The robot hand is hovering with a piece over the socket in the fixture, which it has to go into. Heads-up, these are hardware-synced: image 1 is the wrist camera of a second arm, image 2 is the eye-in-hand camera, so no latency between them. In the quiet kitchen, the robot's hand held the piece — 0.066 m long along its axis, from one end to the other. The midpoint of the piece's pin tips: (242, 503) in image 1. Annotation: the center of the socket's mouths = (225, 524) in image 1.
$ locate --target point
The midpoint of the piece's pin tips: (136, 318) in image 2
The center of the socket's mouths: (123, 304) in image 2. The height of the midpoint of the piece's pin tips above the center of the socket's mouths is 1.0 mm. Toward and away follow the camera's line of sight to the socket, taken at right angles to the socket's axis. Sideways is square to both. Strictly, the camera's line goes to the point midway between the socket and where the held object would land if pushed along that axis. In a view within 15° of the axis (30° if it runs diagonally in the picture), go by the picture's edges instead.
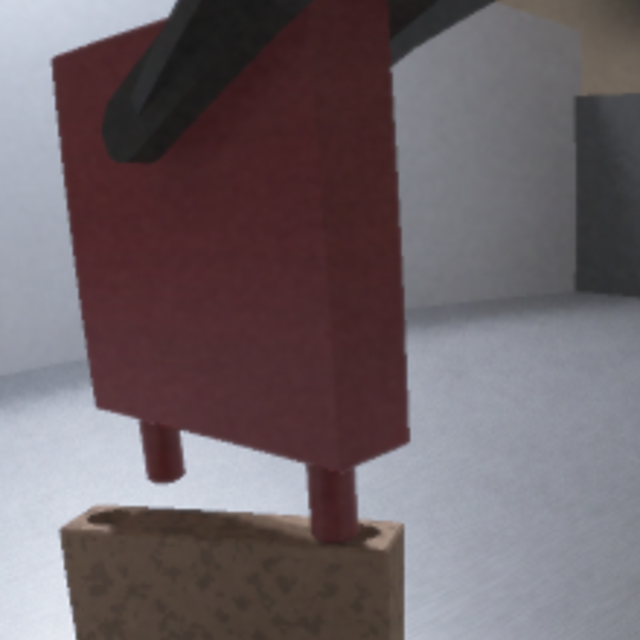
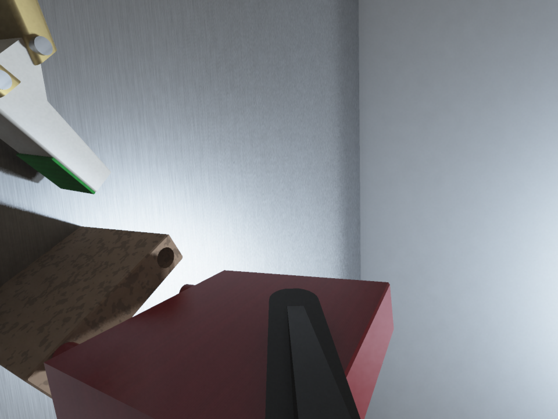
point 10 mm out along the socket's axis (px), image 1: (219, 452)
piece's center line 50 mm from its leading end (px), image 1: (205, 142)
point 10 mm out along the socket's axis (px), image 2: (146, 311)
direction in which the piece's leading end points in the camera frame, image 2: [-0.85, 0.05, 0.52]
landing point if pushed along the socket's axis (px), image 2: (134, 317)
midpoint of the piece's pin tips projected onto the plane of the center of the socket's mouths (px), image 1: (242, 510)
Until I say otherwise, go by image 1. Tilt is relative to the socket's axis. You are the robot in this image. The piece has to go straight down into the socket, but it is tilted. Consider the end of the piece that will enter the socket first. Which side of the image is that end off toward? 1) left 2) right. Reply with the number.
2
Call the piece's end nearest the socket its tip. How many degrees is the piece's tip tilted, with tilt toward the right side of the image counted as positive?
2°
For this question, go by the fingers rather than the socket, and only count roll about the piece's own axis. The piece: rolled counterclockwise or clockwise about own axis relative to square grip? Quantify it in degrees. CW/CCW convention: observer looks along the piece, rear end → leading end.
0 degrees
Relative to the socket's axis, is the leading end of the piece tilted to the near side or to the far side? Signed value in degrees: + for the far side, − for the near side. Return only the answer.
+4
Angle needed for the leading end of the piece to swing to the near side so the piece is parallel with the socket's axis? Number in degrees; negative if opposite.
+4
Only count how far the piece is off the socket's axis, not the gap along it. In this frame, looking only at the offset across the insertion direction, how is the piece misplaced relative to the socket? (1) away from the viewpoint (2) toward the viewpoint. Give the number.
1
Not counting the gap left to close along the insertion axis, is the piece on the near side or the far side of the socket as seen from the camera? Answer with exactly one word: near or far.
far
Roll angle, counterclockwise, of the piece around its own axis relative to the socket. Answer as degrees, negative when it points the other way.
-28
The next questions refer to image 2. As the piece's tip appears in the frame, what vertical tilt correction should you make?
Tip tilted up
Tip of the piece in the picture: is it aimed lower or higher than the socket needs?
lower
